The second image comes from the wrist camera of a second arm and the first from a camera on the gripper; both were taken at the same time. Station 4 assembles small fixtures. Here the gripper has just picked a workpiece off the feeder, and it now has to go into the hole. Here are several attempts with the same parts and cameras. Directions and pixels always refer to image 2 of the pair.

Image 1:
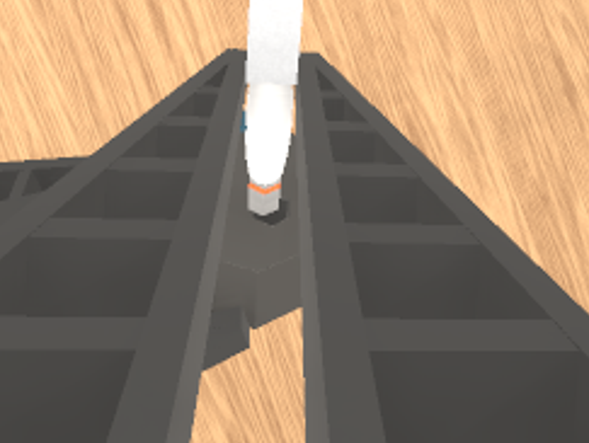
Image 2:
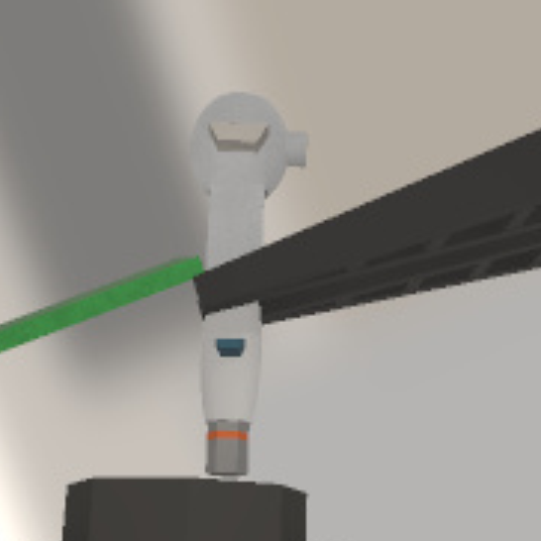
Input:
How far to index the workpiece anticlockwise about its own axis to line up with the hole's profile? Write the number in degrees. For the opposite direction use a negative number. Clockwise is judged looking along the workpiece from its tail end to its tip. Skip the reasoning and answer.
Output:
5
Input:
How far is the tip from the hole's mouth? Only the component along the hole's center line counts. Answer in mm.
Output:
3 mm

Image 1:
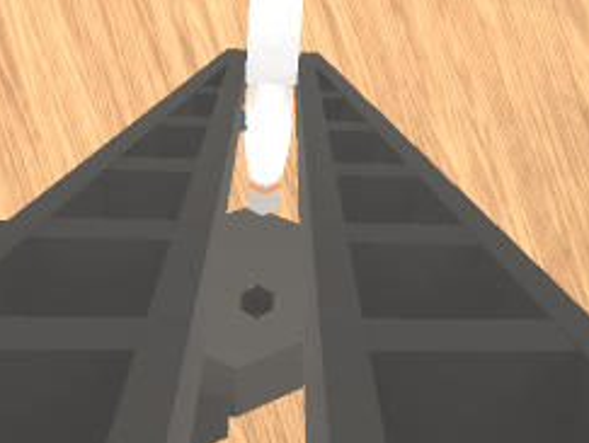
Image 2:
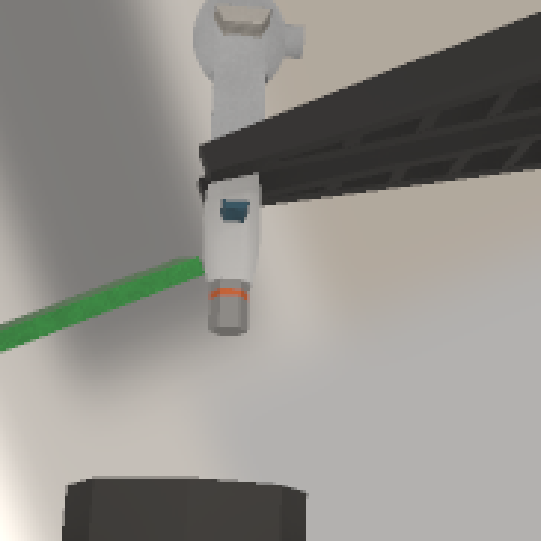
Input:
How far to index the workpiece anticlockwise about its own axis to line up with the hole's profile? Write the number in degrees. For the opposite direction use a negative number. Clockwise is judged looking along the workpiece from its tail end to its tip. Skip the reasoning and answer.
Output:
0
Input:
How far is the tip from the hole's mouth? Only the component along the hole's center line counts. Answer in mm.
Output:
29 mm
